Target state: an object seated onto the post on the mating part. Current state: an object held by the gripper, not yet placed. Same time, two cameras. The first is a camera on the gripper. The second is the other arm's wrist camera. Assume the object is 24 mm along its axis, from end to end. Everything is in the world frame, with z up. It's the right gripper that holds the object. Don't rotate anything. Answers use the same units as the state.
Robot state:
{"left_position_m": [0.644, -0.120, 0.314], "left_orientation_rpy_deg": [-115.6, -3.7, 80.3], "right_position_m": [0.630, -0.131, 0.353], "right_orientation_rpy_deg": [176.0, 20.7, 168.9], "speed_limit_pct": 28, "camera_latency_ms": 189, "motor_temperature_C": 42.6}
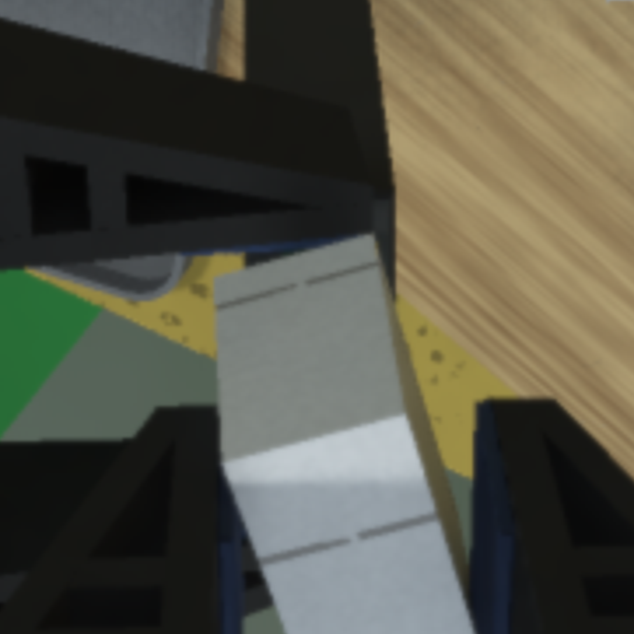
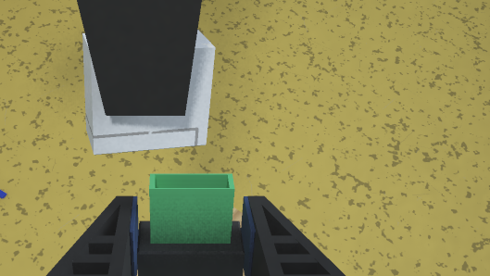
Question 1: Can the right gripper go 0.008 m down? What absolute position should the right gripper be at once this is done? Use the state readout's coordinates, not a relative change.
[0.630, -0.131, 0.345]
